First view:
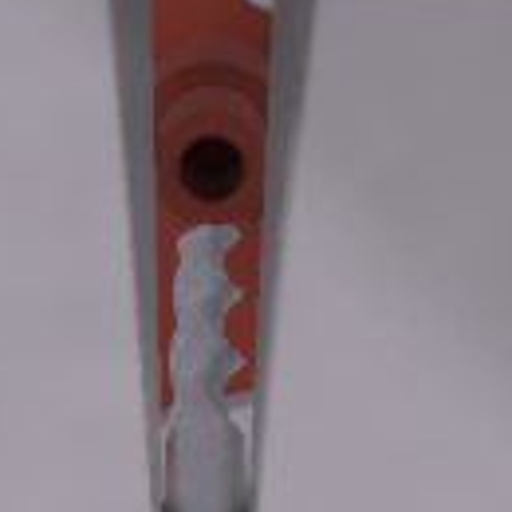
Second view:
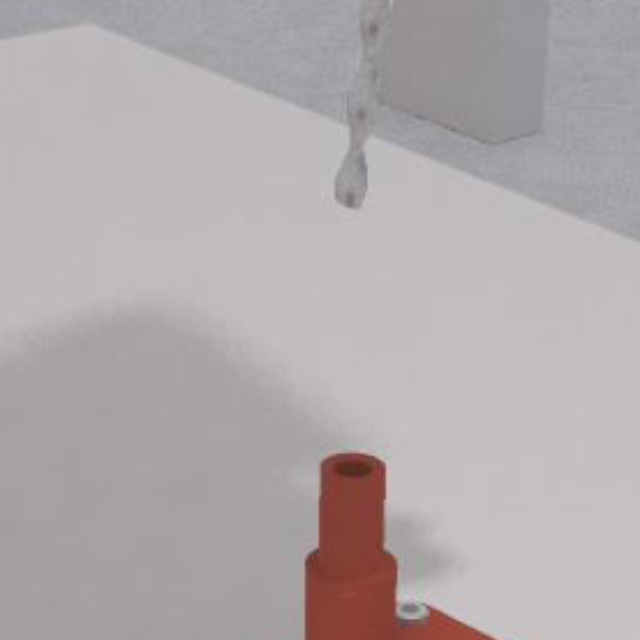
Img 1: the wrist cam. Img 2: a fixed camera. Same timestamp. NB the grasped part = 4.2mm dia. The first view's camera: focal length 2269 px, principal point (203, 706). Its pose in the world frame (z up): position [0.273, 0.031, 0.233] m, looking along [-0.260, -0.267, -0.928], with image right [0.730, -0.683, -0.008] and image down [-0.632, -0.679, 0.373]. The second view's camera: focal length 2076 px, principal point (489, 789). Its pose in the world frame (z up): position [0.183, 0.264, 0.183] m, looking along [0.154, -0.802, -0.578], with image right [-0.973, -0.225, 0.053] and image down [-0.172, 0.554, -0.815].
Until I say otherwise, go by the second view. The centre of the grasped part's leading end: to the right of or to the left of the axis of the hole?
Left
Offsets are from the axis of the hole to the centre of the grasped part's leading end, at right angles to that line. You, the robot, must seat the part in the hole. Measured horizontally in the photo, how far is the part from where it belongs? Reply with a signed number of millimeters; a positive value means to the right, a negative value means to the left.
-1.2 mm
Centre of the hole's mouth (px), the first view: (211, 169)
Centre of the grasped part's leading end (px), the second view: (347, 204)
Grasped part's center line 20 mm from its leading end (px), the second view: (371, 45)
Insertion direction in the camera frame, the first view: [0.01, -0.37, 0.93]
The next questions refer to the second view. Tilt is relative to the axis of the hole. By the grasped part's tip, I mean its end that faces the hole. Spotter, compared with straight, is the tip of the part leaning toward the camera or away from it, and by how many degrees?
Toward the camera, 5°
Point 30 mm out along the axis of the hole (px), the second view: (356, 260)
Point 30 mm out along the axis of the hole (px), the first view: (209, 238)
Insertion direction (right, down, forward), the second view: [-0.05, 0.81, 0.58]
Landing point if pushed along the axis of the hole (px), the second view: (344, 469)
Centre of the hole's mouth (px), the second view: (352, 467)
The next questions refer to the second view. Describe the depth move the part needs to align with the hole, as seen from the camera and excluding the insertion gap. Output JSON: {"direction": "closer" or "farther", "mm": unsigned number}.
{"direction": "farther", "mm": 0.7}
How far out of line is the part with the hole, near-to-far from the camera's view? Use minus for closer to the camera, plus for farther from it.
-0.7 mm
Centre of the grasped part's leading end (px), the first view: (208, 238)
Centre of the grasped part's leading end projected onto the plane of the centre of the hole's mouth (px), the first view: (211, 151)
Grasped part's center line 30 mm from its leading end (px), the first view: (206, 434)
